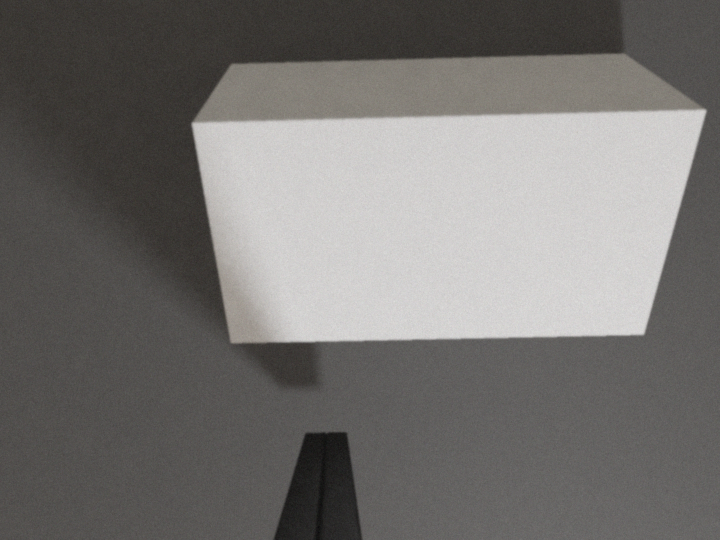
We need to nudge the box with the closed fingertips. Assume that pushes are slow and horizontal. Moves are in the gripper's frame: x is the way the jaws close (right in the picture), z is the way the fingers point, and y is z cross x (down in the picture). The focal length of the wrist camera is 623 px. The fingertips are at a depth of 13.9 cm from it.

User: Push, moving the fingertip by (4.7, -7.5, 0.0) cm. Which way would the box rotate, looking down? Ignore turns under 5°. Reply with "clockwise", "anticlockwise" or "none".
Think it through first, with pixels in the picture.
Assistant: The push goes from (328, 449) to (601, 119).
In the picture, it goes mostly up.
The center of mass is at (431, 195). Projected to the push's height, it's at (430, 189).
The push's line passes right of the center of mass.
Pushing up, right of the center of mass, turns it counterclockwise.
Answer: anticlockwise
